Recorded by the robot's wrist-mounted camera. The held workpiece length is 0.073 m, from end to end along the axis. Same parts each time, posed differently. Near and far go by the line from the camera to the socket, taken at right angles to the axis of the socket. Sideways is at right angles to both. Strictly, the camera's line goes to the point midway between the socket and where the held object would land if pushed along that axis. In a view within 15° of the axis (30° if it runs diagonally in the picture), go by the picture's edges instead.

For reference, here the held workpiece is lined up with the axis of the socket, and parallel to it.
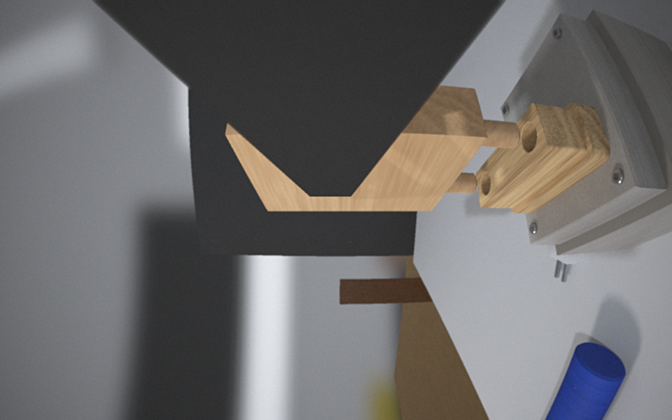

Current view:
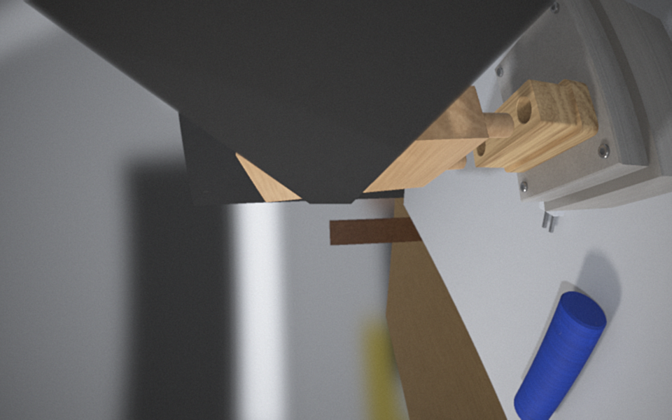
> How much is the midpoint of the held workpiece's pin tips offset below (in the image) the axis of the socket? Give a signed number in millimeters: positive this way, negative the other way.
5
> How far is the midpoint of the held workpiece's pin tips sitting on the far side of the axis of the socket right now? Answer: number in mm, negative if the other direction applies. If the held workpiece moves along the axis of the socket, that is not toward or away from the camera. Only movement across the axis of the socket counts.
-2
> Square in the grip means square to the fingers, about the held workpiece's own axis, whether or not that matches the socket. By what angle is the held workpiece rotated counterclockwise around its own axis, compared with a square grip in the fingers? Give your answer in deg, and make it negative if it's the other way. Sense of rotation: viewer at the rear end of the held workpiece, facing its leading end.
-10
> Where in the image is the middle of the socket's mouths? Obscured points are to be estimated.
(499, 129)
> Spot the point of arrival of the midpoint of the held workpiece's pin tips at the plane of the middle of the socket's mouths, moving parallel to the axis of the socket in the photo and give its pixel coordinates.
(502, 144)
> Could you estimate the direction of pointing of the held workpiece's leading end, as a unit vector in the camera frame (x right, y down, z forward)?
[0.99, -0.10, 0.10]
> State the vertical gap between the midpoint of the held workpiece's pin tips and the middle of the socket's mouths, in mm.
8 mm

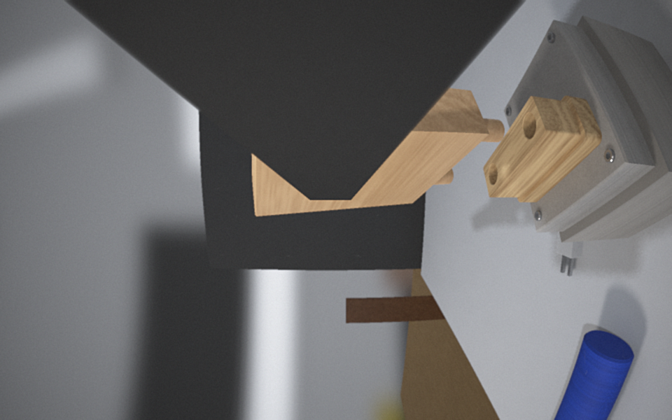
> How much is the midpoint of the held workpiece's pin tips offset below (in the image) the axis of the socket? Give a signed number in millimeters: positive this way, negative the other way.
2
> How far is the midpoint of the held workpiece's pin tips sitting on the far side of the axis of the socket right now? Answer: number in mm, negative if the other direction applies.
2
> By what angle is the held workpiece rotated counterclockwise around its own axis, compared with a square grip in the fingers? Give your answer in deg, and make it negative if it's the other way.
1
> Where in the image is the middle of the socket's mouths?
(509, 152)
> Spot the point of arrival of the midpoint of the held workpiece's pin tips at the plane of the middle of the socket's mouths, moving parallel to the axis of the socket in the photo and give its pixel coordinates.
(506, 156)
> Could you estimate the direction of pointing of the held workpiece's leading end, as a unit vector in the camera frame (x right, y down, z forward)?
[0.96, -0.08, 0.26]
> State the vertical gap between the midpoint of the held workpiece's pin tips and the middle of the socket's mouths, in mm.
14 mm

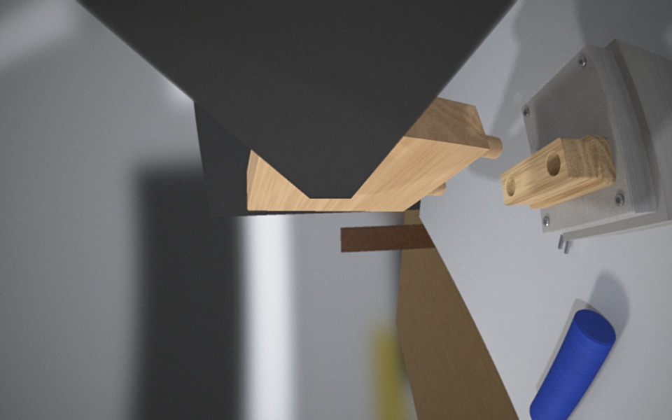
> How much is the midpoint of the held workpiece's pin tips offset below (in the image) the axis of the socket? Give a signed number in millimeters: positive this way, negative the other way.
-3
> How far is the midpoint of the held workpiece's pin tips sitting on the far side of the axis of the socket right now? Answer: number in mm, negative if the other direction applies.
1
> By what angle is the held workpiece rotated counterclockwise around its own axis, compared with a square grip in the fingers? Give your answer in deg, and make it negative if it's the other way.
1
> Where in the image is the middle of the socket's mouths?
(529, 176)
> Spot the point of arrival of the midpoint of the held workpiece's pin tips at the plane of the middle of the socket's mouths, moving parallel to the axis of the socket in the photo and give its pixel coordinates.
(528, 169)
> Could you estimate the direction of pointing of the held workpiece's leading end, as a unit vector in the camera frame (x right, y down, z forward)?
[0.94, 0.01, 0.33]
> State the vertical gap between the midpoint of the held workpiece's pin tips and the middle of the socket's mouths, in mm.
27 mm

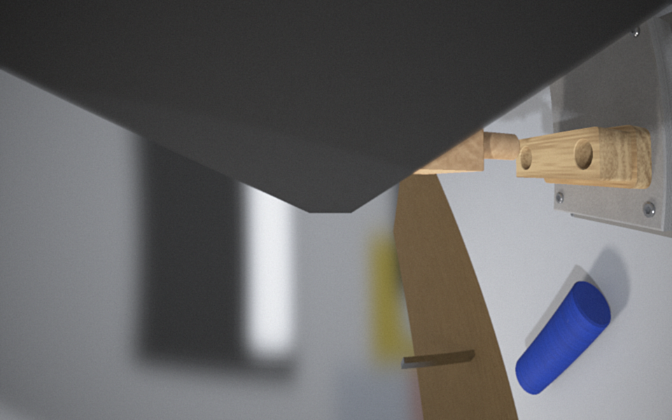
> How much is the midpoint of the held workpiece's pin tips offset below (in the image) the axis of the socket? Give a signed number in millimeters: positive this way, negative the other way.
-1
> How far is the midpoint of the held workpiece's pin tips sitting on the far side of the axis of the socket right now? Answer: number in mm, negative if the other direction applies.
7
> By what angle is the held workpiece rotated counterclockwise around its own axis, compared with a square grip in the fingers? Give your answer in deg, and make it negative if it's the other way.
-25
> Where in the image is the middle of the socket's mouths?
(551, 156)
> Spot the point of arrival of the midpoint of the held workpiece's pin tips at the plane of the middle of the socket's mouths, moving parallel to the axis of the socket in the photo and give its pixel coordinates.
(539, 153)
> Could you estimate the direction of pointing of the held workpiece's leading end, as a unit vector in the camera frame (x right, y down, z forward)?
[1.00, 0.00, 0.00]
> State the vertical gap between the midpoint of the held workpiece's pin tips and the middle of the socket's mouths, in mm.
20 mm

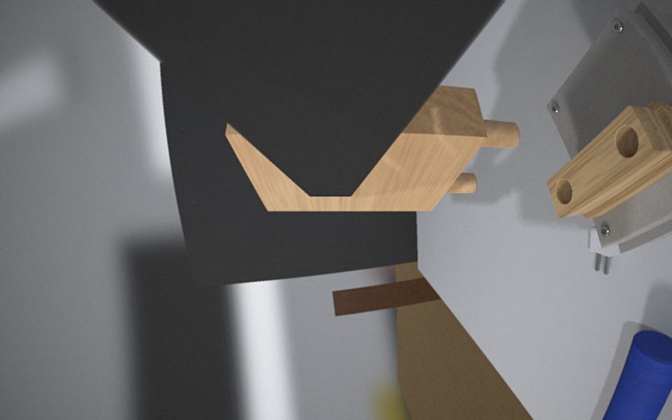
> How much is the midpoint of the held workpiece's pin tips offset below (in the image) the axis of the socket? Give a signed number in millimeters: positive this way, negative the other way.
-5
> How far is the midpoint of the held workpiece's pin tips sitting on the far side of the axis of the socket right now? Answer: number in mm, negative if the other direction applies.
20
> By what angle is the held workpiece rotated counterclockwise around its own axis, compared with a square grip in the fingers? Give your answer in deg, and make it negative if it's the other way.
0
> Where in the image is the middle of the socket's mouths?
(592, 169)
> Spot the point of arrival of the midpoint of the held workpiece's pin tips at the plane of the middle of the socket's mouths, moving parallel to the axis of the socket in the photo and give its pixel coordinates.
(550, 157)
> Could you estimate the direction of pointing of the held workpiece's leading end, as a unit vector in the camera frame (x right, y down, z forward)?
[1.00, 0.00, 0.00]
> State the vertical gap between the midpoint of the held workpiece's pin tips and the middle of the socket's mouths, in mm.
25 mm

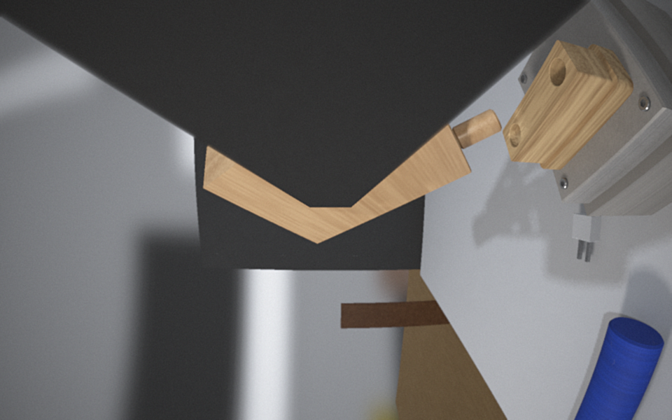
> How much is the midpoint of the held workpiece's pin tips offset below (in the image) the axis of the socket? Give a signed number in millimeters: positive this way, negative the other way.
-5
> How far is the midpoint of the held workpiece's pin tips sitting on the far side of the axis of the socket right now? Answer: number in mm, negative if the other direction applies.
-15
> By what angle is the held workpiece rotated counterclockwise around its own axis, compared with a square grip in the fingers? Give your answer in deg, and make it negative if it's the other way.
5
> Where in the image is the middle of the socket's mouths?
(534, 106)
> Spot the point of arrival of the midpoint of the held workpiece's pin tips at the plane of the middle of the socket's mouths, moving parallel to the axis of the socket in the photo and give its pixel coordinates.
(562, 95)
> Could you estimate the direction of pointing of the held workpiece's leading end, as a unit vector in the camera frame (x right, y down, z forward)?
[0.82, -0.40, -0.40]
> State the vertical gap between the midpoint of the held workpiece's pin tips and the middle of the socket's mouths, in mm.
25 mm

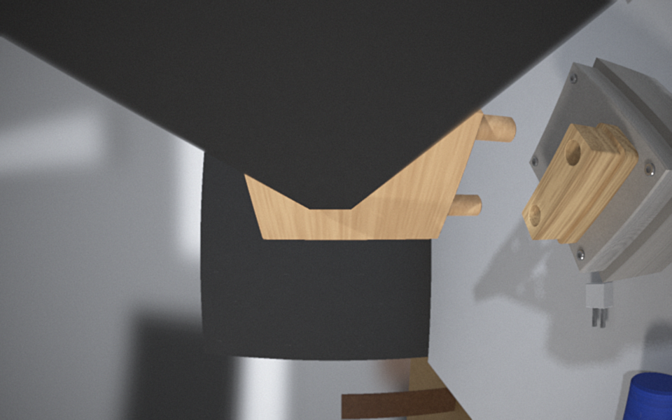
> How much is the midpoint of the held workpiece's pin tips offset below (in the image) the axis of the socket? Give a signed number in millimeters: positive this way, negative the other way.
-4
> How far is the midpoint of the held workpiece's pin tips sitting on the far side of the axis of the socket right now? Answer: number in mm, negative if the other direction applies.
-5
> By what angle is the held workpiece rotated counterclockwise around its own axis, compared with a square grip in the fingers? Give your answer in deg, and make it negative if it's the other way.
20
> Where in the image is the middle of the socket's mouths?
(552, 186)
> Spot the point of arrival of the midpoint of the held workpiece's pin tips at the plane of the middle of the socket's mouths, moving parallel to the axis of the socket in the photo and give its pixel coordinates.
(561, 174)
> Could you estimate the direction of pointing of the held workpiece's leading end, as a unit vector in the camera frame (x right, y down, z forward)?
[1.00, 0.00, 0.00]
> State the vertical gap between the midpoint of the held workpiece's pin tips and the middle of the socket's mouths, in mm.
28 mm
